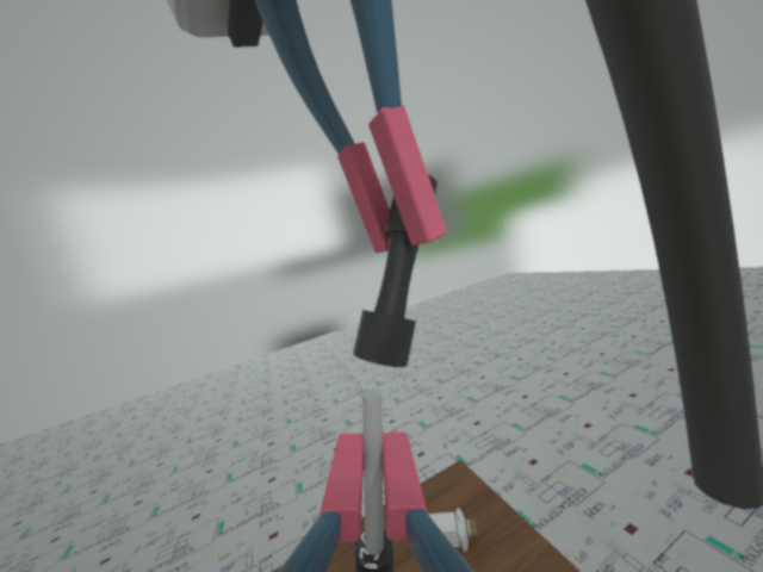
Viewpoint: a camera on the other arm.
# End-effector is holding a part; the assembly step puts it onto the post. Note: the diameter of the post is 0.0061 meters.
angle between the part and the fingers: 38°
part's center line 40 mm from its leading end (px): (405, 236)
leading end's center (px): (379, 359)
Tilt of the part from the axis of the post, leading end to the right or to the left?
left
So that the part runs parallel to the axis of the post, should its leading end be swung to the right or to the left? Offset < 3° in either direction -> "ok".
right
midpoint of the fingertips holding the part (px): (407, 244)
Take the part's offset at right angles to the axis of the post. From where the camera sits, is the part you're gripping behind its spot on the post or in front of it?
Behind
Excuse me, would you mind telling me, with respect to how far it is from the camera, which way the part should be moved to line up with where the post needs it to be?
Nearer the camera
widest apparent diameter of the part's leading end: 56 px
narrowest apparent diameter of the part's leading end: 9 px
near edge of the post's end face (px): (372, 399)
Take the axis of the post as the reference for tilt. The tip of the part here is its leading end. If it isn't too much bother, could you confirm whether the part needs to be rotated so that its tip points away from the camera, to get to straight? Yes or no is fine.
Yes
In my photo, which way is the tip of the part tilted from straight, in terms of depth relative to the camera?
Toward the camera
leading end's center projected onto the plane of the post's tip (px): (380, 391)
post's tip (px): (372, 393)
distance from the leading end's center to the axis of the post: 3.0 mm
